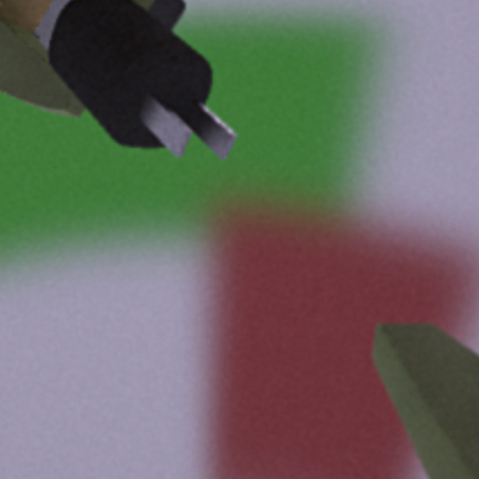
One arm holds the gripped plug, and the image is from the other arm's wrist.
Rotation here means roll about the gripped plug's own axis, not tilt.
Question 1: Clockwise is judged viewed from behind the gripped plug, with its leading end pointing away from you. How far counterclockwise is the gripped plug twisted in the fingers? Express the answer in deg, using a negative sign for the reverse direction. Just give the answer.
-17

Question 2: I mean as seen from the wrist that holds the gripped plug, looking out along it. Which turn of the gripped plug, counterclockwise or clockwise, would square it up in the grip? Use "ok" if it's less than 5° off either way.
Counterclockwise

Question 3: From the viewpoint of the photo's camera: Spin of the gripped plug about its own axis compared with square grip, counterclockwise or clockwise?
Counterclockwise
